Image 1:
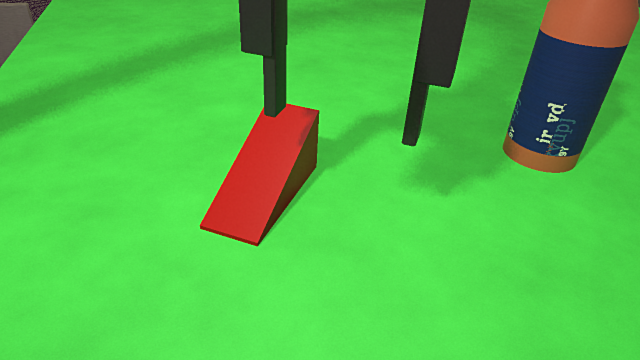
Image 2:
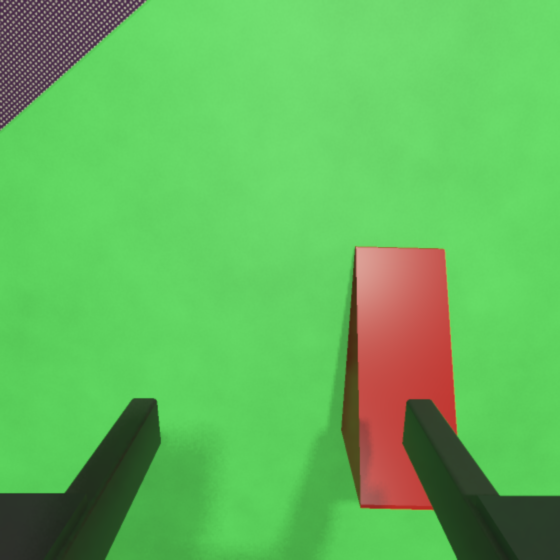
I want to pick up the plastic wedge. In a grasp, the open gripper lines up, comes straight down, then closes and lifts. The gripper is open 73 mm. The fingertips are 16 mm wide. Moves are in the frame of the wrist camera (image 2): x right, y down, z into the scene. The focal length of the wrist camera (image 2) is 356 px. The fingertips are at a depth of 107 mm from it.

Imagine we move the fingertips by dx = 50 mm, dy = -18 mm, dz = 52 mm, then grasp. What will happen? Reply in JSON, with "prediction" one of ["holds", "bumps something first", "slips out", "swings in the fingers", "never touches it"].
{"prediction": "holds"}

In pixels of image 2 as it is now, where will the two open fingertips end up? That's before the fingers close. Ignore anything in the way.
[311, 333] and [474, 334]

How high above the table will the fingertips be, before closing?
13 mm

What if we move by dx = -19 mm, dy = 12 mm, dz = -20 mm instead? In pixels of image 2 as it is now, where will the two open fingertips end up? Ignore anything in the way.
[56, 502] and [354, 504]

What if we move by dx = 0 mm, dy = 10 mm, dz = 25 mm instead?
[183, 421] and [379, 421]

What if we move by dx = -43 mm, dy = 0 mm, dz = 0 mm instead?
[18, 419] and [259, 420]

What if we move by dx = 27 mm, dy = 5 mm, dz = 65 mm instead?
[262, 376] and [412, 377]

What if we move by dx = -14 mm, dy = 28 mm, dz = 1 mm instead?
[117, 510] and [356, 511]

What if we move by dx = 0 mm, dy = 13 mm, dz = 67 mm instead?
[206, 393] and [355, 394]

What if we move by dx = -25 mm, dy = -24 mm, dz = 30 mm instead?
[121, 327] and [310, 327]
